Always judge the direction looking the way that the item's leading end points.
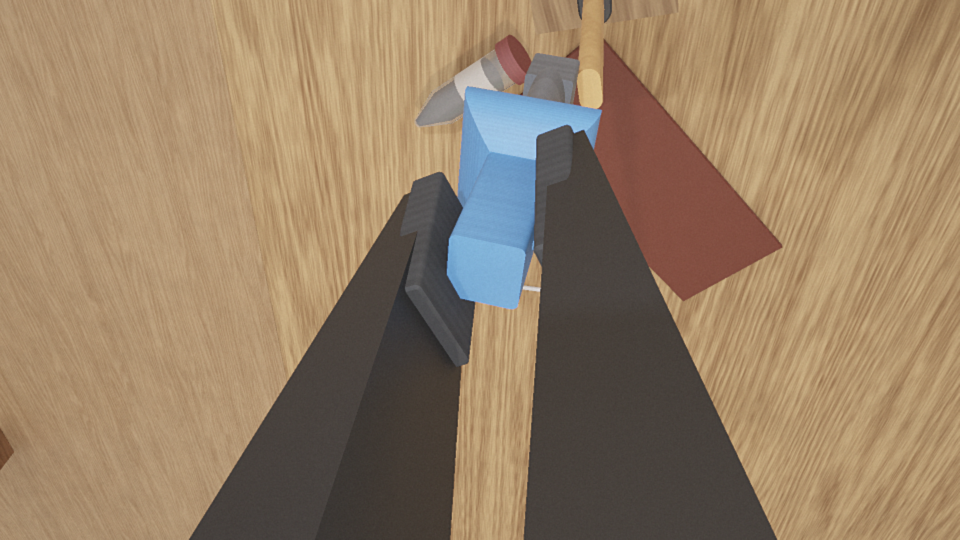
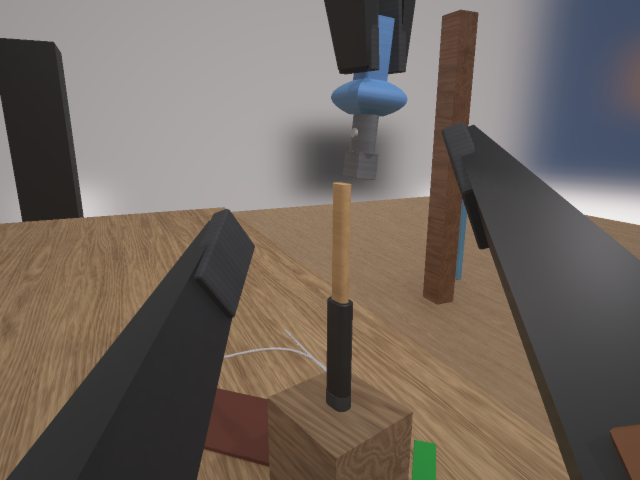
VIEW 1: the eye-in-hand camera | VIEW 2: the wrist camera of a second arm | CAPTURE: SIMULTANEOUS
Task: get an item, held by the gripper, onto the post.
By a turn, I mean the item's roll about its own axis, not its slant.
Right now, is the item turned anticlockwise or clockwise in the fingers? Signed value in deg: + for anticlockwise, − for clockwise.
-30
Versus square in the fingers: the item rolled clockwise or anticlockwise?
Clockwise
